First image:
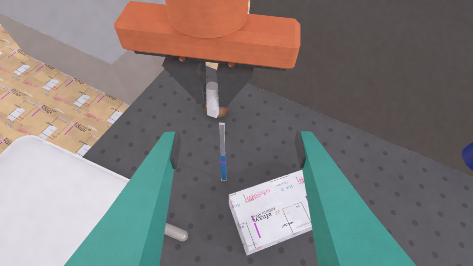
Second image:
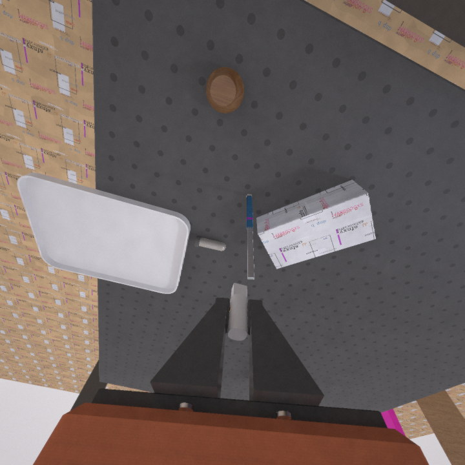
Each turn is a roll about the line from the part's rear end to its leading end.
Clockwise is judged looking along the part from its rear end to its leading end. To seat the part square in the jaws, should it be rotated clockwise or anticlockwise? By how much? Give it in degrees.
15° anticlockwise
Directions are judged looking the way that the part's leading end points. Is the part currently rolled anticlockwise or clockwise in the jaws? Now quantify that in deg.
15° clockwise
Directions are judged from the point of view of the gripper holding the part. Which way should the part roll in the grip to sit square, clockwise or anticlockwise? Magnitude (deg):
15° anticlockwise
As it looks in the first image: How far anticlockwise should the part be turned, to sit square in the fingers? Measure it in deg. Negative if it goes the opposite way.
+15
